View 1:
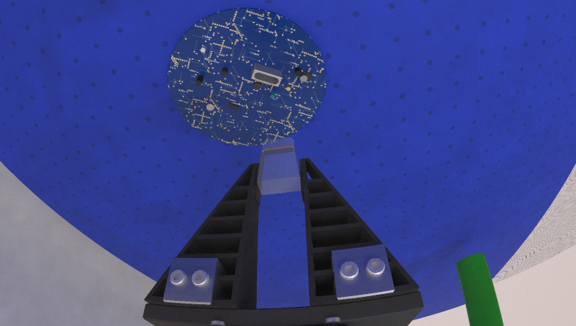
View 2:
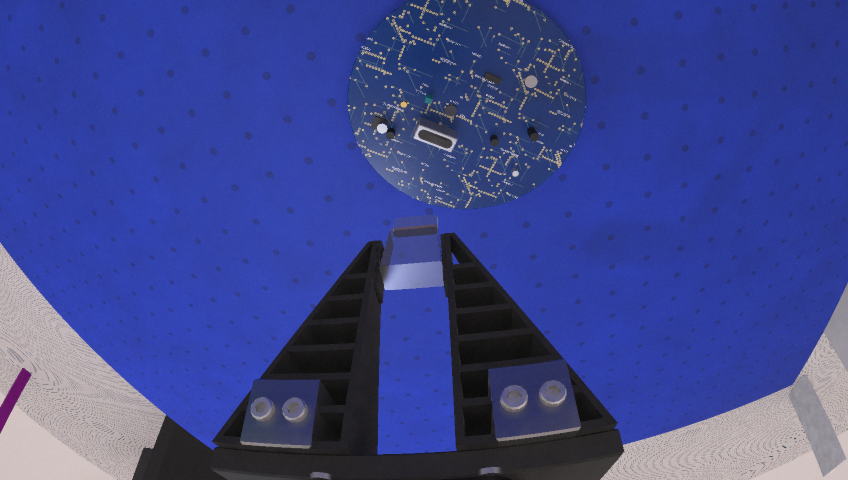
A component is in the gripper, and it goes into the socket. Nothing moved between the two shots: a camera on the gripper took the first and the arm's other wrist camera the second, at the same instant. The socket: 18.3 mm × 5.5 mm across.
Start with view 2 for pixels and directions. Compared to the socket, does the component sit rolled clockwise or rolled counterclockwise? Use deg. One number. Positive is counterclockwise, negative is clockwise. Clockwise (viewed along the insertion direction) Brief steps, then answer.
Across its tip, its midline runs from [396, 221] to [436, 217]
Matched to the socket, that would run from [396, 212] to [435, 225]
So it's rolled about 29° counterclockwise
Answer: +29
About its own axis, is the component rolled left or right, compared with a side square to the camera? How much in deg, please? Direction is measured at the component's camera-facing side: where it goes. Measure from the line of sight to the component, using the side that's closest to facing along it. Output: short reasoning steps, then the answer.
Across its tip, its midline runs from [396, 221] to [436, 217]
Square to the camera, that would run from [395, 218] to [436, 220]
So it's rolled about 11° left
Answer: 11° left
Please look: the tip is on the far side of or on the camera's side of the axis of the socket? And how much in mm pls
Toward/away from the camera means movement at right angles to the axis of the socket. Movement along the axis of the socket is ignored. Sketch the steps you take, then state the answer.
View 2: tip at [416, 219], socket at [435, 139]
View 1: tip at [278, 140], socket at [266, 78]
Let g be the gap along the axis, d the offset away from view 2's camera, and s the offset to the right in view 2
s ≈ -7.1 mm
In view 2 it looks 29.1 mm out along the axis: 0.41 g + 0.91 d + 0.04 s = 29.1
In view 1 it looks 32.4 mm out along the axis: 0.49 g - 0.87 d + 0.04 s = 32.4
Solving: g = 68.9 mm, d = 1.2 mm
Answer: 1.2 mm to the far side
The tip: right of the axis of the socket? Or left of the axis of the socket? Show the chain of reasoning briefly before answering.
Tip at [416, 219], socket at [435, 139]
Gap along the axis ≈ 69.3 mm
Pushed straight in, it lands at [421, 140]
Its miss has a component of 14.1 px left
Scale that way ≈ 1.98 px/mm
Offset = 14.1 / 1.98 = 7.1 mm
Answer: Left
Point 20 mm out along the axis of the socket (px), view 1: [266, 93]
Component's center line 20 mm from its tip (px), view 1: [279, 168]
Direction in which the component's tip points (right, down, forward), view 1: [-0.05, -0.72, 0.69]
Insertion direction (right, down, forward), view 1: [-0.05, -0.72, 0.69]
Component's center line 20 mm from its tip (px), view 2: [413, 254]
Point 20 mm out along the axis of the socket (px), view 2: [435, 156]
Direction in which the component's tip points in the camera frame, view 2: [0.02, -0.61, 0.79]
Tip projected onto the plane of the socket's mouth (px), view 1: [276, 76]
